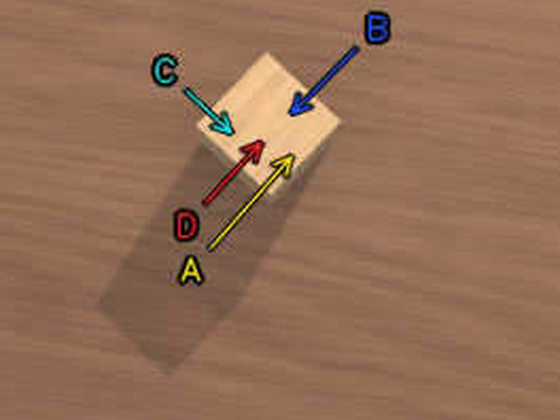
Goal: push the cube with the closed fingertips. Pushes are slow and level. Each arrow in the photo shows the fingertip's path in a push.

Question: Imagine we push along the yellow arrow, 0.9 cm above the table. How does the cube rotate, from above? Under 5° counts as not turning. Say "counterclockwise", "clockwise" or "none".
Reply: counterclockwise
